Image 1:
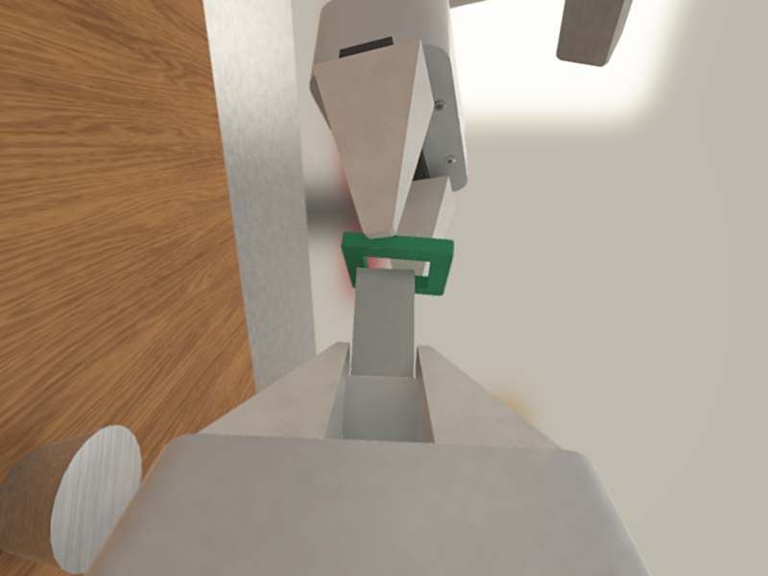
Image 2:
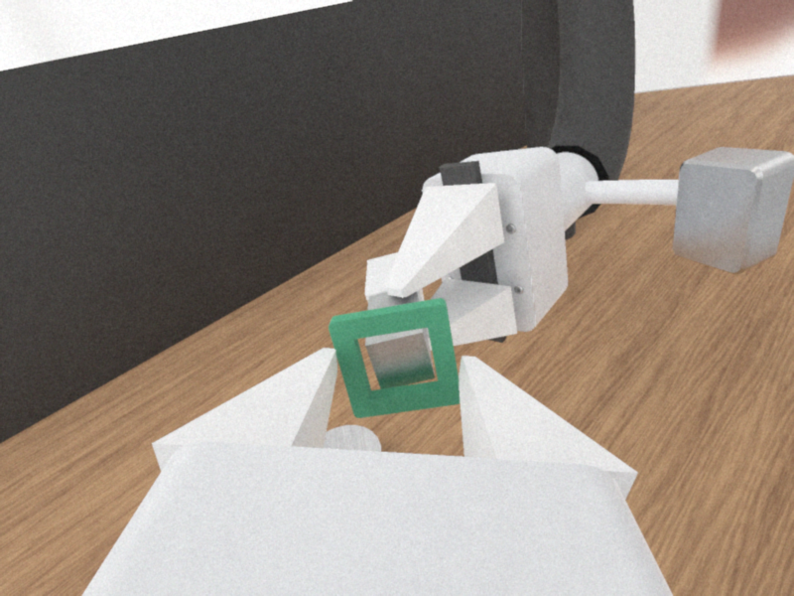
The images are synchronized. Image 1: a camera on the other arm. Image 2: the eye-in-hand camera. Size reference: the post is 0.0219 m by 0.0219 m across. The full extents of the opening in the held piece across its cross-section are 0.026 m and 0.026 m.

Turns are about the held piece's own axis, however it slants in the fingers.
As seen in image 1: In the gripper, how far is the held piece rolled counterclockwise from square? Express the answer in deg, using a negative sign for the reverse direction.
-14

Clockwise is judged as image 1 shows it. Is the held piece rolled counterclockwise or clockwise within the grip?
Clockwise

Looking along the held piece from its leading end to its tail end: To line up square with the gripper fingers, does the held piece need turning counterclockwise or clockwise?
Counterclockwise

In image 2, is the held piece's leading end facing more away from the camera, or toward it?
Away

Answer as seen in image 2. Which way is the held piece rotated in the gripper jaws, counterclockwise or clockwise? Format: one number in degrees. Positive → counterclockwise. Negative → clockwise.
14
